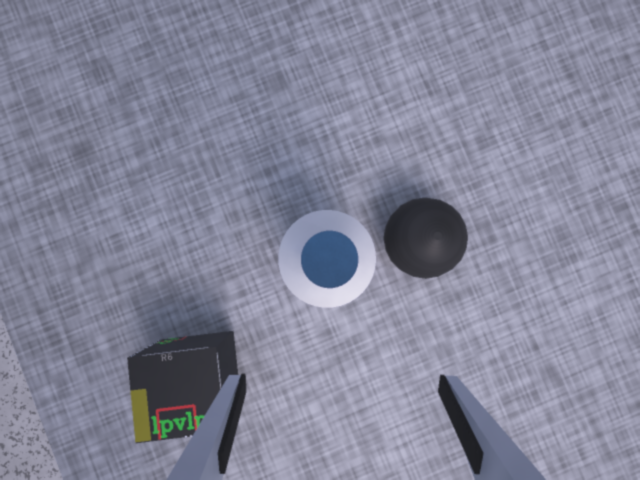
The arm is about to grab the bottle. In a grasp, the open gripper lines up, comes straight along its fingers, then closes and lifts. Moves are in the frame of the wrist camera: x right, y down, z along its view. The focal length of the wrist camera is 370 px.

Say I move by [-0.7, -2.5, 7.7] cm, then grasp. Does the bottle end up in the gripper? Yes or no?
No

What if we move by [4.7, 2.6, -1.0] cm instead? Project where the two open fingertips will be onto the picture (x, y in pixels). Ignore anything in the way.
[381, 469] and [587, 469]

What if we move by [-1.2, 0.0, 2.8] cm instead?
[231, 357] and [390, 358]

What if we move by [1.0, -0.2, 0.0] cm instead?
[273, 377] and [465, 377]

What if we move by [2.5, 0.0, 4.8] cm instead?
[315, 344] and [457, 345]
